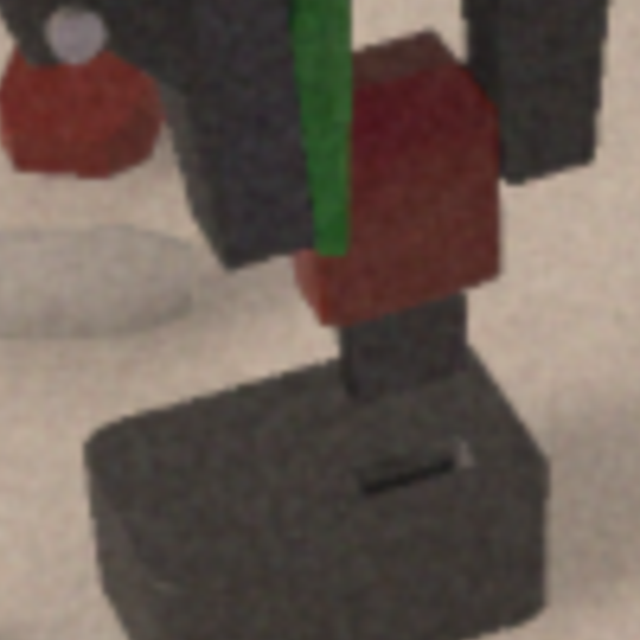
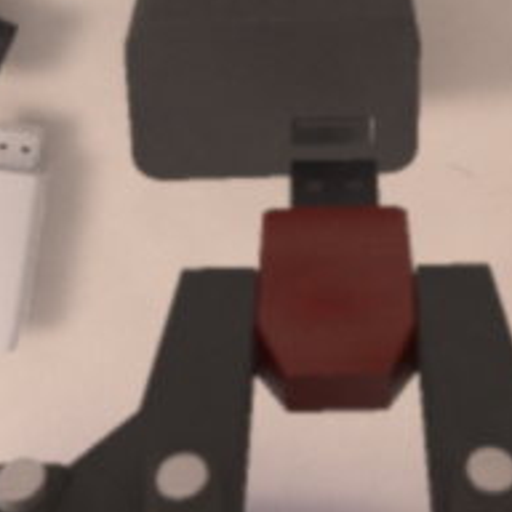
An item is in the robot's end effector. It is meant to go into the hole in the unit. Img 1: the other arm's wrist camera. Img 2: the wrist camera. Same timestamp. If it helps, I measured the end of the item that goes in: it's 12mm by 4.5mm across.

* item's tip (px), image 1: (404, 376)
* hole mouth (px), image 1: (412, 466)
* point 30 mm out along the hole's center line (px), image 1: (403, 225)
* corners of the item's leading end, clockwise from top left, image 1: (339, 379), (451, 345), (469, 372), (356, 407)
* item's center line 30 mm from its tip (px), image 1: (389, 126)
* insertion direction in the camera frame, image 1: [0.01, 0.67, 0.75]
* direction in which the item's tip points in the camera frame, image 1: [0.02, 0.65, 0.76]
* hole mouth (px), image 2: (331, 131)
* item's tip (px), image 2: (334, 171)
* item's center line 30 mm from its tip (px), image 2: (336, 341)
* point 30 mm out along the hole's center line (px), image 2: (338, 278)
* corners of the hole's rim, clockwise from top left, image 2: (289, 119), (372, 116), (372, 143), (290, 146)
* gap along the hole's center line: 11 mm
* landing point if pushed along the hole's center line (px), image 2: (331, 124)
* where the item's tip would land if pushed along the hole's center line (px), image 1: (407, 459)
